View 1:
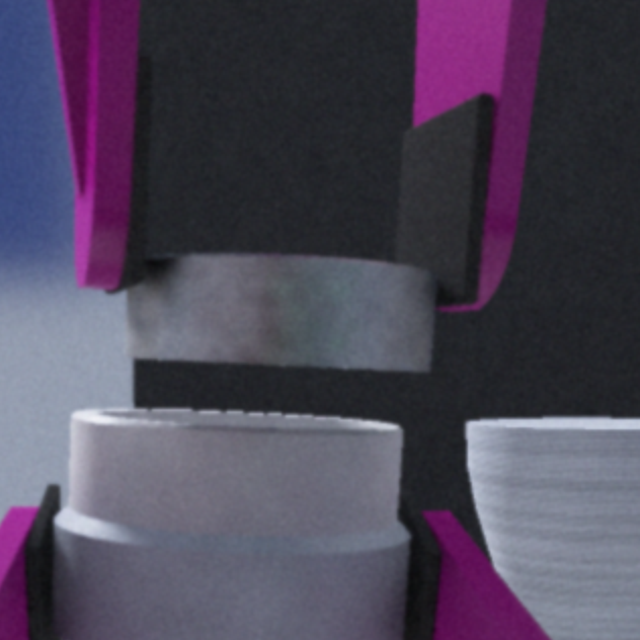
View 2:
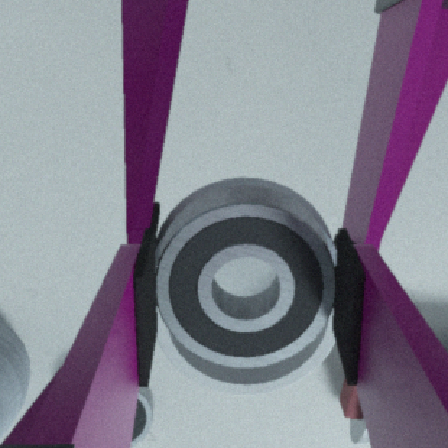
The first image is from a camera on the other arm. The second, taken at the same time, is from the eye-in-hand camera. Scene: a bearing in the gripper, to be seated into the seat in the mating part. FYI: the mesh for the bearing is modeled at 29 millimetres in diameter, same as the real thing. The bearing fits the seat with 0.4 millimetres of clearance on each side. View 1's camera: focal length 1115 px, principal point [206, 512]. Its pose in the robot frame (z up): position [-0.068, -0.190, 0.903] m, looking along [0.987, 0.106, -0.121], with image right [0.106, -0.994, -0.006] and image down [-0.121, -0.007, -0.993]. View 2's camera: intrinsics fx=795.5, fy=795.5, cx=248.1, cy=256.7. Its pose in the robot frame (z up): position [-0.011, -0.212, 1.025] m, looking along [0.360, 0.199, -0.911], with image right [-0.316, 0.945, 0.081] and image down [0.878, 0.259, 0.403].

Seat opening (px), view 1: [236, 418]
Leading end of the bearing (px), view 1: [276, 364]
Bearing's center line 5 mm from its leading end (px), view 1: [279, 311]
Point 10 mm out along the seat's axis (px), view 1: [241, 323]
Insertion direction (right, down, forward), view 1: [-0.04, 0.99, 0.13]
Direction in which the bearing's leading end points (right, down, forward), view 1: [-0.05, 0.99, 0.13]
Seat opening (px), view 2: [247, 314]
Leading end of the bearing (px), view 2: [244, 267]
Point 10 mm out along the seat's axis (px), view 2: [249, 340]
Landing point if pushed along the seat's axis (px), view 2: [243, 253]
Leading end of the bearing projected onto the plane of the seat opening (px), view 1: [273, 425]

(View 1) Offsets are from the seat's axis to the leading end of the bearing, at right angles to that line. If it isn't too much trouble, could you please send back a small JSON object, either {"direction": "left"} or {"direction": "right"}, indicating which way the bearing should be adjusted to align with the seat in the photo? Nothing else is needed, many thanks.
{"direction": "left"}

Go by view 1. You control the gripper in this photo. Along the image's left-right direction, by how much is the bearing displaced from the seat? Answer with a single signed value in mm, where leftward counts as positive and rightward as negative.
-3.7 mm

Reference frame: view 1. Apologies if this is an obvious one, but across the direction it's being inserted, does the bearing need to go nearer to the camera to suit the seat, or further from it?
further

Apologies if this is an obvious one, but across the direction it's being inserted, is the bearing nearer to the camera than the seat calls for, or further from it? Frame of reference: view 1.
nearer
